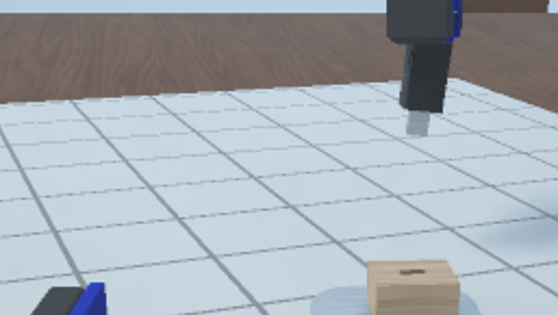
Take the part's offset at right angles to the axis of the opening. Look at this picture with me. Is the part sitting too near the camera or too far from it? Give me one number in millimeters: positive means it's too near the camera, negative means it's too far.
-42.3 mm

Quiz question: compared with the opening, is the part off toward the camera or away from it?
Away from it

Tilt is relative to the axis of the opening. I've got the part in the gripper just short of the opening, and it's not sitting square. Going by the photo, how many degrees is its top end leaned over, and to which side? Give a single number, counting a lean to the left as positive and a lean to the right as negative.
-6°
